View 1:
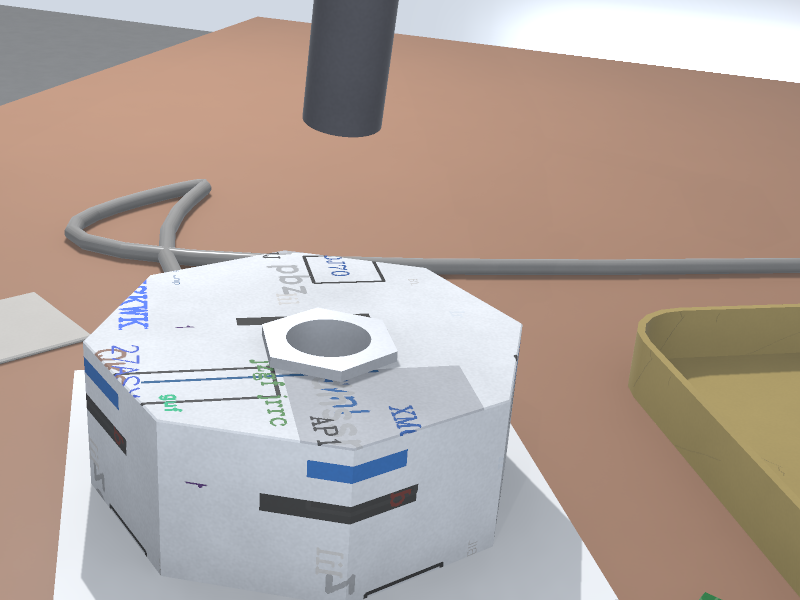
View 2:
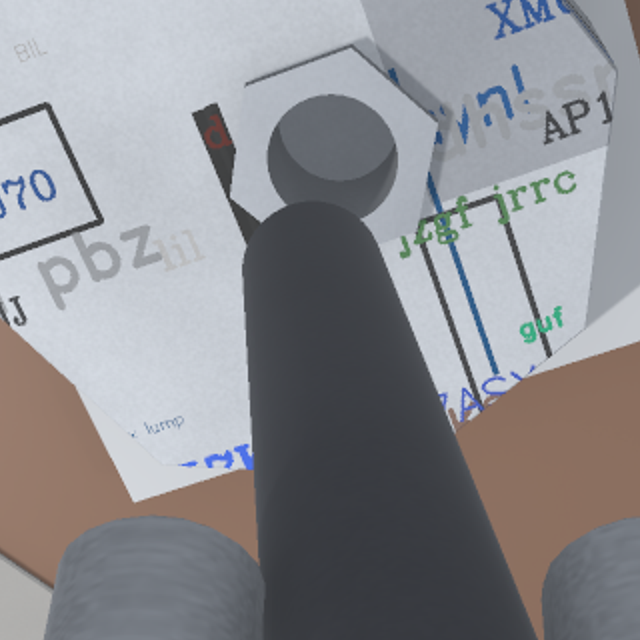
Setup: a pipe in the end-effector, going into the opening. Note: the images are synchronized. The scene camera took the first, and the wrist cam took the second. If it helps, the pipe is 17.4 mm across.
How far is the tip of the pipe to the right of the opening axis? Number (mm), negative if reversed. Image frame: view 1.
0.8

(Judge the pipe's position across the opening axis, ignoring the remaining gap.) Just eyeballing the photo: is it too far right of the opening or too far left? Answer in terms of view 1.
It's too far right.

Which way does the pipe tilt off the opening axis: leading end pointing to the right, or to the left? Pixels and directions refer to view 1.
left

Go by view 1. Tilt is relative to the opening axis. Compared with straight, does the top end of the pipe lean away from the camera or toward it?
toward
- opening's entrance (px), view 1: (328, 337)
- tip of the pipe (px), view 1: (342, 121)
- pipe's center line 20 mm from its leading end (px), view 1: (352, 32)
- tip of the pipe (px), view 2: (312, 271)
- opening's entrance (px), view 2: (332, 161)
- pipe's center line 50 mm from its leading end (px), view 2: (343, 407)
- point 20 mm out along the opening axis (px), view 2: (326, 199)
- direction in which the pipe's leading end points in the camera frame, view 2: [-0.11, -0.42, 0.90]
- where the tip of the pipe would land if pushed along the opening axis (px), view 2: (331, 155)
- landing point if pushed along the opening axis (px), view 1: (332, 337)

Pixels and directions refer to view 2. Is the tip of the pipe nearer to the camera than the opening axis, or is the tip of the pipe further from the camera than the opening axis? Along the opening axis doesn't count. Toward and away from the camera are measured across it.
nearer

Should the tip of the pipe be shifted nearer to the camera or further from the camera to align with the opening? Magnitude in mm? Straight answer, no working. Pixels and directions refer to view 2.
further, 0.8 mm
